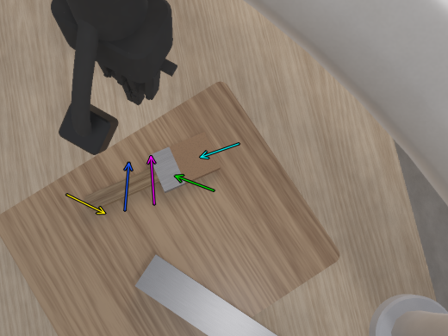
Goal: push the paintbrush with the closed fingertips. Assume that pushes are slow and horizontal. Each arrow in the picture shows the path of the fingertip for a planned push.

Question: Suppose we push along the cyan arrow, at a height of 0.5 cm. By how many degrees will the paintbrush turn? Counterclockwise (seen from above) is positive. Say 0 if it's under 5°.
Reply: 0
